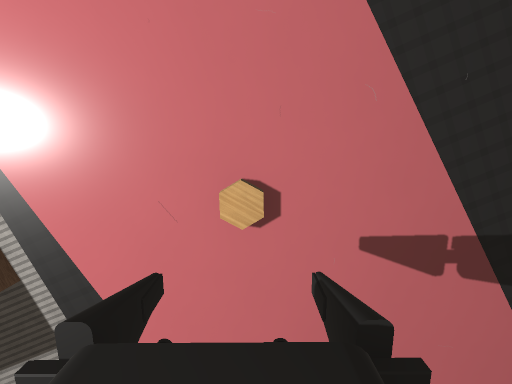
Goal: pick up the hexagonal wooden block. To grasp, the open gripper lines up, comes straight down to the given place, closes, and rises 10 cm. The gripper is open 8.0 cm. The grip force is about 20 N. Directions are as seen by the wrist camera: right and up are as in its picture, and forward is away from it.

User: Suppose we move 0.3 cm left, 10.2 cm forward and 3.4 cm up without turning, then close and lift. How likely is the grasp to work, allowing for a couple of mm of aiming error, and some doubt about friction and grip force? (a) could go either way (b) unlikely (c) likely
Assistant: a
